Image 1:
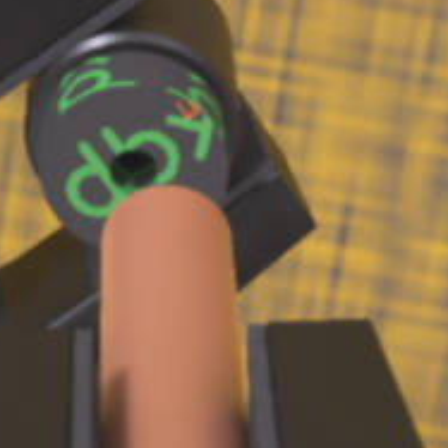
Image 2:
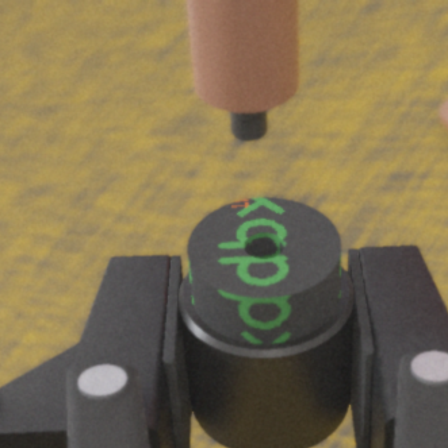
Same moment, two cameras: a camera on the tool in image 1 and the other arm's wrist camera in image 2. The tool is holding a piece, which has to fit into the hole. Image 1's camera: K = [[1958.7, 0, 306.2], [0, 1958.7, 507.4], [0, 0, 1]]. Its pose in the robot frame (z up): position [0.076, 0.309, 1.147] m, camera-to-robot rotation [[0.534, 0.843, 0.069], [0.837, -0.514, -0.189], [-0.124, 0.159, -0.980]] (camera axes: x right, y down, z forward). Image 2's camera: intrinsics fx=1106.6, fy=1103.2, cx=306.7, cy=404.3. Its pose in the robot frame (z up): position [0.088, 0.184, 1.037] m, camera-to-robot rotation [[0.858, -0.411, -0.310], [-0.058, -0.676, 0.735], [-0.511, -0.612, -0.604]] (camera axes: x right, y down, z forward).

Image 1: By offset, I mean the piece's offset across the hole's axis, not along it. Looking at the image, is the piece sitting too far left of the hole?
No

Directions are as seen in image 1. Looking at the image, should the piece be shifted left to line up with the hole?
Yes

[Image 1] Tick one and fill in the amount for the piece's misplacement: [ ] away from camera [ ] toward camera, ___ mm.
Toward camera, 2.8 mm

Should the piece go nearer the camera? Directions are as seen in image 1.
No
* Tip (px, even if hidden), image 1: [165, 208]
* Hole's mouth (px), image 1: [133, 171]
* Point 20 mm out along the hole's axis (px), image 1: [135, 294]
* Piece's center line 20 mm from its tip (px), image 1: [170, 344]
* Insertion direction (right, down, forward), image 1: [-0.08, -0.61, 0.79]
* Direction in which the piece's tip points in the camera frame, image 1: [-0.08, -0.61, 0.79]
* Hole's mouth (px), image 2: [264, 245]
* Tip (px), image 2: [249, 131]
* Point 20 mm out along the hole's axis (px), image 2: [257, 76]
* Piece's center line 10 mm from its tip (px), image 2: [244, 39]
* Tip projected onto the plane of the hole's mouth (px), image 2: [254, 223]
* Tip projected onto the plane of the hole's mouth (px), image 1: [162, 141]

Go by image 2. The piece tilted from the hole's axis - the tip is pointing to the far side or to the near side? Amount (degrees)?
0 degrees
